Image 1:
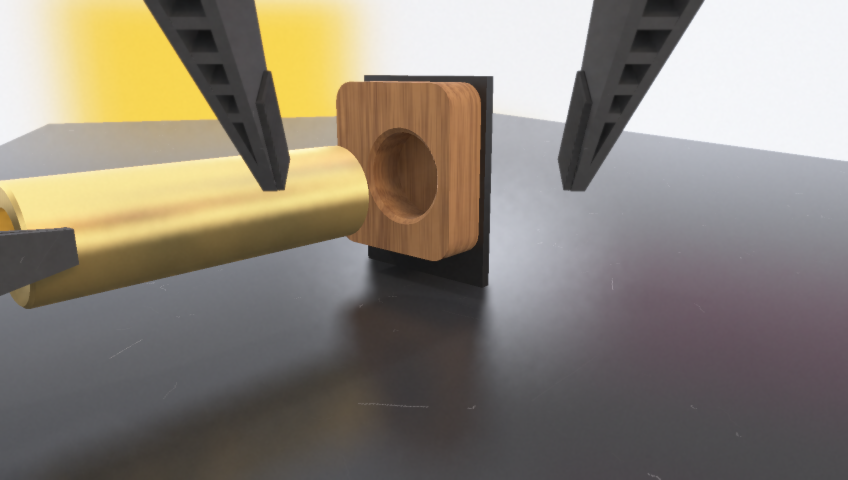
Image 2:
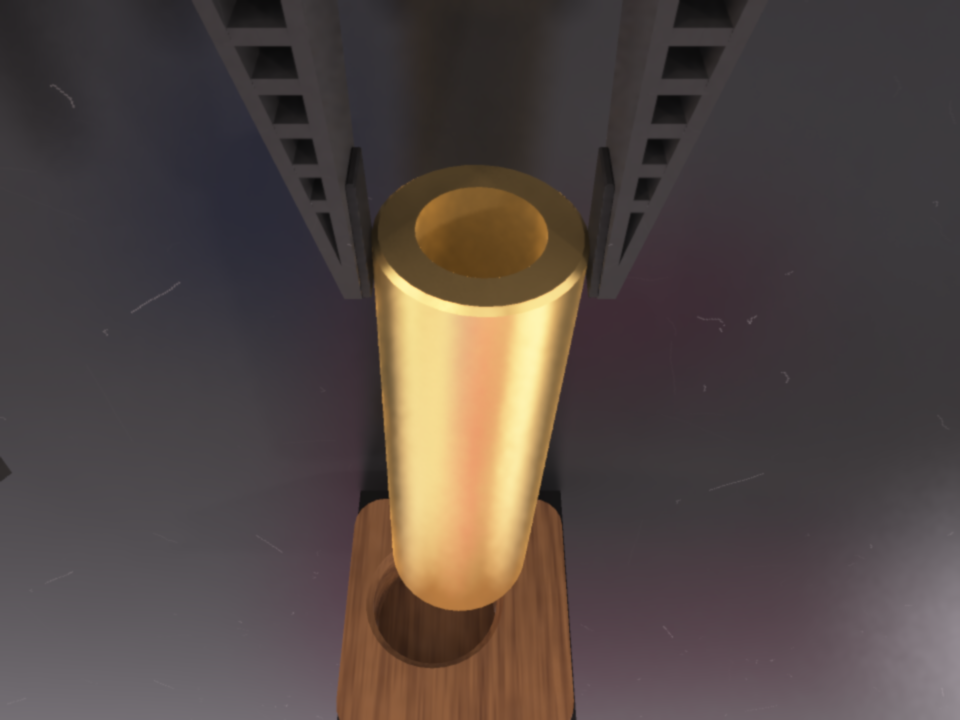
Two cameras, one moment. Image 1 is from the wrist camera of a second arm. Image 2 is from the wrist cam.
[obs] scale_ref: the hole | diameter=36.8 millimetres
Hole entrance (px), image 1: [400, 176]
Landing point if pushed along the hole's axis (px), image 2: [461, 588]
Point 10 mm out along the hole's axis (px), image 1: [384, 179]
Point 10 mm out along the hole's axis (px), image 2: [433, 585]
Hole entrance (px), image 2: [434, 598]
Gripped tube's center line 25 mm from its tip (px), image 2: [462, 501]
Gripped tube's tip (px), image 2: [459, 546]
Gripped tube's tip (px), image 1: [338, 191]
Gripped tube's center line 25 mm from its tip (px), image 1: [286, 200]
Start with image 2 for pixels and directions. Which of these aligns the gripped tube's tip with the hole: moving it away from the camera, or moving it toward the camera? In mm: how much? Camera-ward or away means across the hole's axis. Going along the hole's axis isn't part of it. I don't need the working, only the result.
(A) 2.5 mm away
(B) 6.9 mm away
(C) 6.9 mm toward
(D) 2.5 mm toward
D
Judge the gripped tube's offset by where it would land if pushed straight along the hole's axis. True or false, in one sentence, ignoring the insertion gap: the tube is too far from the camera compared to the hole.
True, it is too far from the camera.
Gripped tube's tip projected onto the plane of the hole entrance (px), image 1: [387, 182]
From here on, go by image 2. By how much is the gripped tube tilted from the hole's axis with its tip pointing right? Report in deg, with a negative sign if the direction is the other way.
-2.9
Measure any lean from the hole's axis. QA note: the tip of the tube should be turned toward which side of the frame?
Right
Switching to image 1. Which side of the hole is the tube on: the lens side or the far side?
the far side
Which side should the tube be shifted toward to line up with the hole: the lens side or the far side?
the lens side
